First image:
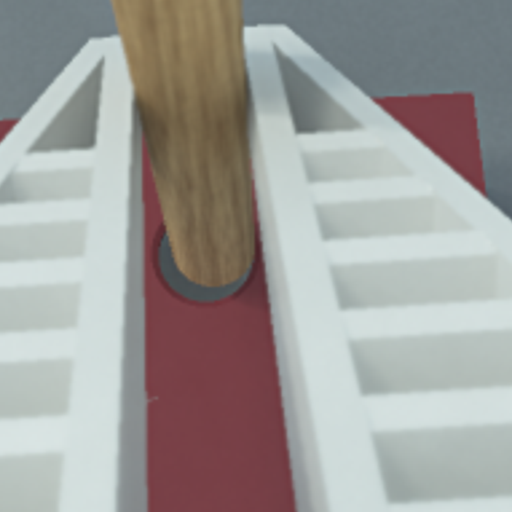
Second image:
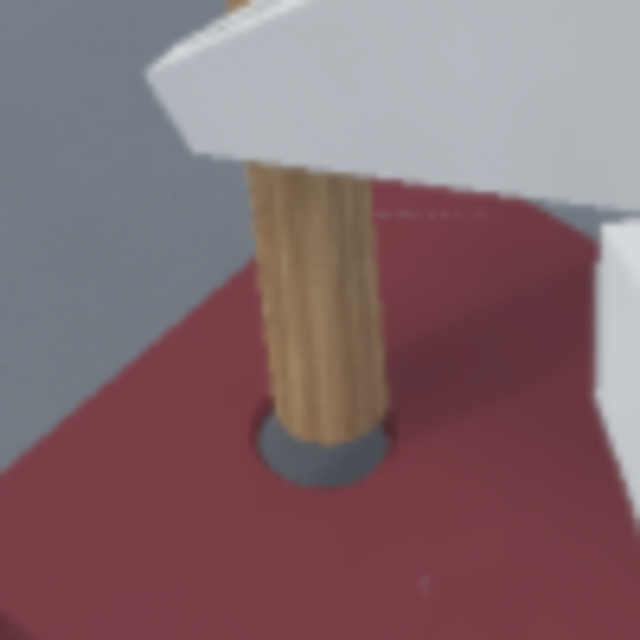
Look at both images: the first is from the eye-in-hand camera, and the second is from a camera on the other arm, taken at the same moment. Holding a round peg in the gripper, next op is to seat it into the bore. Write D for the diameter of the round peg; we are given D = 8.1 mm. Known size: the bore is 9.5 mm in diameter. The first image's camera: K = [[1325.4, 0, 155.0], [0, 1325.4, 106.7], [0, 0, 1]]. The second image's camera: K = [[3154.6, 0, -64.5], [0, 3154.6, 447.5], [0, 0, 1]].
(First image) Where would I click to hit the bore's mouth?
(205, 253)
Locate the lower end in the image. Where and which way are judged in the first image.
(213, 249)
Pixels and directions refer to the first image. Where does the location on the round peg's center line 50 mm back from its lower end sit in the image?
(179, 13)
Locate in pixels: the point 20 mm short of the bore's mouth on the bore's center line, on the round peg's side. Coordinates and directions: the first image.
(202, 205)
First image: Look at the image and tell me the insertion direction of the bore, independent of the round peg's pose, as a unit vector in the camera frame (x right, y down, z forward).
[0.05, 0.31, 0.95]
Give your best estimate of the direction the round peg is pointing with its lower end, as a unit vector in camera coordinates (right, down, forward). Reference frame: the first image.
[0.08, 0.40, 0.91]
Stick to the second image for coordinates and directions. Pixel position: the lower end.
(331, 410)
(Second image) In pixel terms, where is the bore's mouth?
(323, 431)
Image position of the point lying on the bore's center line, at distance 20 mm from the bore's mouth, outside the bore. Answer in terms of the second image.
(331, 242)
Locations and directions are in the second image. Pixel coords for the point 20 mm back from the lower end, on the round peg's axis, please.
(311, 211)
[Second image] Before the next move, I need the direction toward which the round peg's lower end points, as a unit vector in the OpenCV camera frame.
[0.16, 0.67, 0.72]
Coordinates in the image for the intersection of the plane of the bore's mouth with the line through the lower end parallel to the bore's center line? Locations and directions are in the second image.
(330, 425)
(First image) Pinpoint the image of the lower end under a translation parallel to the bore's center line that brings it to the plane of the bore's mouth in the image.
(214, 252)
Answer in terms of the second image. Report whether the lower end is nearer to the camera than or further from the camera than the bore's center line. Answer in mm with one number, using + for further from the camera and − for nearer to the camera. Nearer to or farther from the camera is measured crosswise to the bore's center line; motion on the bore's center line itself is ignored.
0.7
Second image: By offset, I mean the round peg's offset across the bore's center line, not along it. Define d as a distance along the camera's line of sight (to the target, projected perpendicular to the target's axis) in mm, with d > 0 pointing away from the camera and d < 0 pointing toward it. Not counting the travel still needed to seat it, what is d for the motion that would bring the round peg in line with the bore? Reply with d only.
-0.7
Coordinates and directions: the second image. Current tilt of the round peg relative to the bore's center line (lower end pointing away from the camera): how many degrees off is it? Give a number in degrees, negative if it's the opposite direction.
-2
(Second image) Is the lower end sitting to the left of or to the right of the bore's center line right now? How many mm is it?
Right, 0.5 mm
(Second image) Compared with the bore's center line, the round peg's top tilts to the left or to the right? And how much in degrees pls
Left, 6°
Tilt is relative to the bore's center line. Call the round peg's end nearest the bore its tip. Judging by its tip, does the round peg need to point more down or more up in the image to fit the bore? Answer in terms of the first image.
up
